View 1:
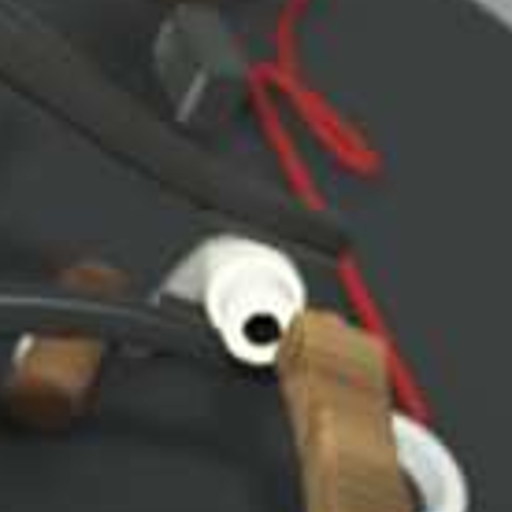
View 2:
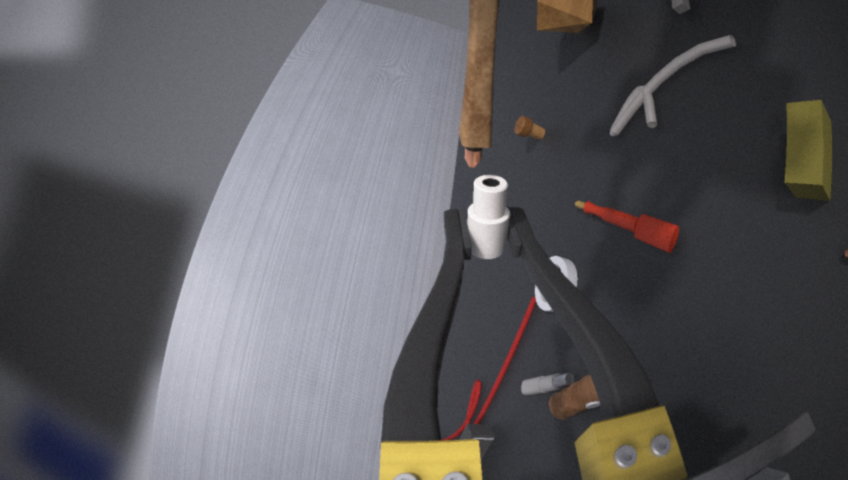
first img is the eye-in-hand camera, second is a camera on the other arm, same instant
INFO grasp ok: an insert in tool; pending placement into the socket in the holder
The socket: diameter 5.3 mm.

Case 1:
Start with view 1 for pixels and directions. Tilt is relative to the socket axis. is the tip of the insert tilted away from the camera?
no

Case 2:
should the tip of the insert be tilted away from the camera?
yes

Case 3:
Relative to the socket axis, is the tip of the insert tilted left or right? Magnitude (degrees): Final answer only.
3° right
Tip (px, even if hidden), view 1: [323, 322]
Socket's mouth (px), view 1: [261, 329]
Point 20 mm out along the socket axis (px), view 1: [275, 395]
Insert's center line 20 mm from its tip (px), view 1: [338, 395]
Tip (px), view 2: [472, 165]
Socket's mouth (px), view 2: [491, 182]
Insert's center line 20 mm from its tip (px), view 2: [477, 101]
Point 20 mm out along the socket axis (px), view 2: [494, 116]
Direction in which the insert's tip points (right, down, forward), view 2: [0.00, 0.76, 0.64]
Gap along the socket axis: 2.4 mm
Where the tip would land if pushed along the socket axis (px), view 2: [472, 172]
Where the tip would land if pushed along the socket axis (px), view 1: [321, 315]

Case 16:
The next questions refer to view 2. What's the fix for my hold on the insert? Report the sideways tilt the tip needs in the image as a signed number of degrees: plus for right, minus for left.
3°
